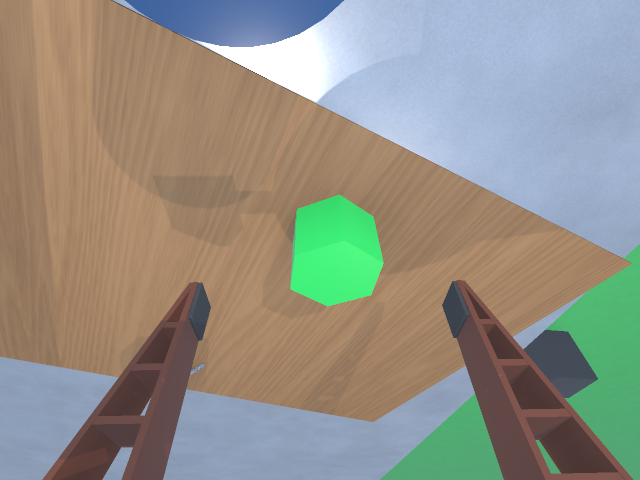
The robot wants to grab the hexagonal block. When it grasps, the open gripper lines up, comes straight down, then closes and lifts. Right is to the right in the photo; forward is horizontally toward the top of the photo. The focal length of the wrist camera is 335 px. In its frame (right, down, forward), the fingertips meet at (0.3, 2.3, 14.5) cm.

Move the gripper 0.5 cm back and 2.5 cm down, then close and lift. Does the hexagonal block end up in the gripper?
Yes.

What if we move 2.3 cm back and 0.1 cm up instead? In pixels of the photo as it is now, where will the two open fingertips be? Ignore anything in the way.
(218, 326) and (434, 324)

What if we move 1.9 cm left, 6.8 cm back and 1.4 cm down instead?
(207, 347) and (380, 345)

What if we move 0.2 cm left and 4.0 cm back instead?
(221, 343) and (423, 341)

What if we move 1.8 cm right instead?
(249, 294) and (487, 292)
